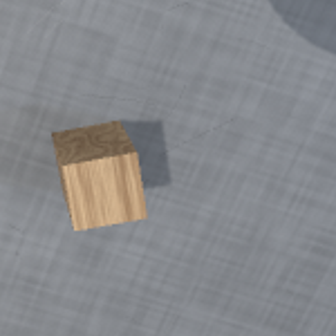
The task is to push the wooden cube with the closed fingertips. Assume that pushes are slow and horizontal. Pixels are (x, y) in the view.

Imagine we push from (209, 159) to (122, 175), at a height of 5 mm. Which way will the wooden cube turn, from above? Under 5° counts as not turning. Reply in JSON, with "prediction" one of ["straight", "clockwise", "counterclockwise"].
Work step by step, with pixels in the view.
In the view, it goes mostly left.
The center of mass is at (97, 173). Projected to the push's height, it's at (93, 163).
The push's line passes below the center of mass.
Pushing left, below the center of mass, turns it clockwise.
Answer: {"prediction": "clockwise"}
